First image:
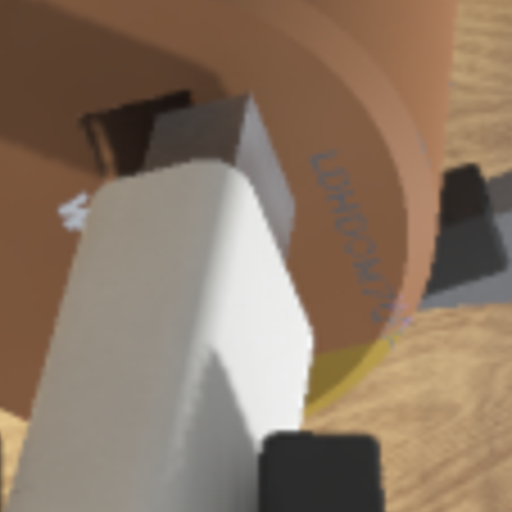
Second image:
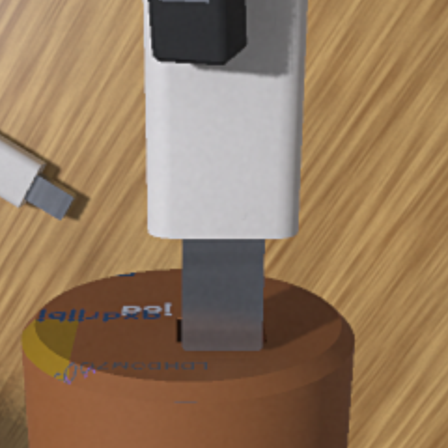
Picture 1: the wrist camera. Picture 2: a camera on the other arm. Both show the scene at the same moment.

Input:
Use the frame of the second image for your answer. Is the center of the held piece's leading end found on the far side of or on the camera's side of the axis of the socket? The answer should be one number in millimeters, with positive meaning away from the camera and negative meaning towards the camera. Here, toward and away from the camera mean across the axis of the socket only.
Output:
-4
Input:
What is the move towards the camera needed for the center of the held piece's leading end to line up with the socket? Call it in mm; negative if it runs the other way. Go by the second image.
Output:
-4
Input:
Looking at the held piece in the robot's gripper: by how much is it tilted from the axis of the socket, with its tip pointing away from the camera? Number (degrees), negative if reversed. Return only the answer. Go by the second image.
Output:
0
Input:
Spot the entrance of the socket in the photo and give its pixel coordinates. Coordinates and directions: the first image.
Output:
(160, 169)
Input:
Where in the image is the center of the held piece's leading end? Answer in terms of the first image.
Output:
(227, 157)
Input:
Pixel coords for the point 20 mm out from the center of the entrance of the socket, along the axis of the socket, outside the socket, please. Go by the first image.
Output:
(113, 363)
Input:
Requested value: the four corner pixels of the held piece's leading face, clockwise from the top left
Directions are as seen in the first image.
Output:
(161, 114), (249, 92), (292, 199), (206, 220)
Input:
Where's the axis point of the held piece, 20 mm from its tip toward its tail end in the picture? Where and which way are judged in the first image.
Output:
(186, 352)
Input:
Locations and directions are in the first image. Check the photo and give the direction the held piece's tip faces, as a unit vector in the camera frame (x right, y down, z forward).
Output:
[0.11, -0.60, 0.79]
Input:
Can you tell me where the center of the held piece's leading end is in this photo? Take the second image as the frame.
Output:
(221, 340)
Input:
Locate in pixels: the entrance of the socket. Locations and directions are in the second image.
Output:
(220, 329)
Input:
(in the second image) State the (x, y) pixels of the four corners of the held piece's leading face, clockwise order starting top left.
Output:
(184, 330), (256, 330), (259, 350), (184, 350)
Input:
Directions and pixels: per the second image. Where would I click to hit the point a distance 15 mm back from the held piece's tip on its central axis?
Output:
(222, 203)
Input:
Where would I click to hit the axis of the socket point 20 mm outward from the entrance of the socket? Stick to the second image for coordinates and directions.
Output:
(222, 150)
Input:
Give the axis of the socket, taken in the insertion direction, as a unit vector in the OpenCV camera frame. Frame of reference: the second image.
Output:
[-0.01, 0.89, 0.45]
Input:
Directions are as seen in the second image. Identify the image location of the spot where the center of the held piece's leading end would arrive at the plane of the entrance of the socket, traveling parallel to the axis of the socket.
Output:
(221, 344)
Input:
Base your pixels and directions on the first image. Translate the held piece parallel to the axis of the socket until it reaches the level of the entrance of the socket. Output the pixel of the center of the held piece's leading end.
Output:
(228, 152)
